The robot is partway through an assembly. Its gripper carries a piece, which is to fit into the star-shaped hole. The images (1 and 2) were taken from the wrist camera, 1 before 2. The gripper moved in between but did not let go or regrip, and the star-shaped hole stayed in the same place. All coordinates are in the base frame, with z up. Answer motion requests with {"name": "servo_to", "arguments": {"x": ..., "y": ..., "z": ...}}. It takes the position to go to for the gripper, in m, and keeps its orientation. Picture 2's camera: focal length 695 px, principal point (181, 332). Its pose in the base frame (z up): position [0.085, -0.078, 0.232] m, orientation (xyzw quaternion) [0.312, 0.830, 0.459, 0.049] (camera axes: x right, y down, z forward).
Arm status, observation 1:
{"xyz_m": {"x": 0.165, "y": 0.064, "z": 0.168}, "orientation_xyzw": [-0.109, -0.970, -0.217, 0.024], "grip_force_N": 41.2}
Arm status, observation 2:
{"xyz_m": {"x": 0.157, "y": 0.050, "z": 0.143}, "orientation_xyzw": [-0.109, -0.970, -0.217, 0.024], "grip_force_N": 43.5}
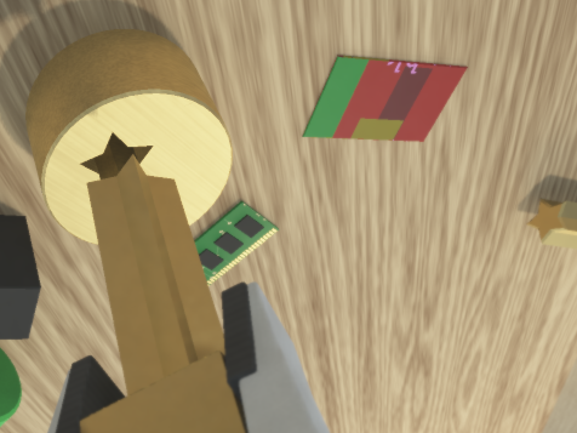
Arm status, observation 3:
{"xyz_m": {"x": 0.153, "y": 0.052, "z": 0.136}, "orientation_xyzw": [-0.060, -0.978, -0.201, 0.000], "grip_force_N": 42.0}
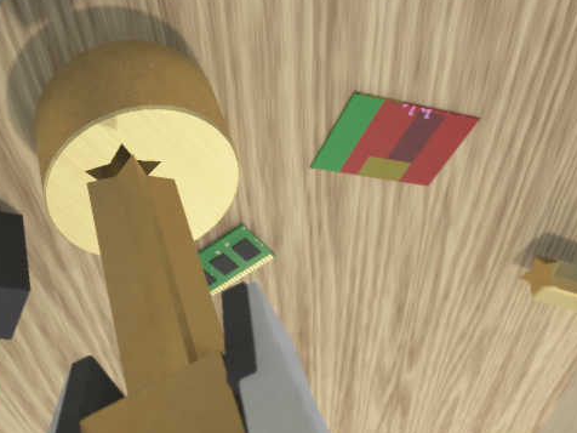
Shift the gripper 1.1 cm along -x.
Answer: {"name": "servo_to", "arguments": {"x": 0.142, "y": 0.052, "z": 0.136}}
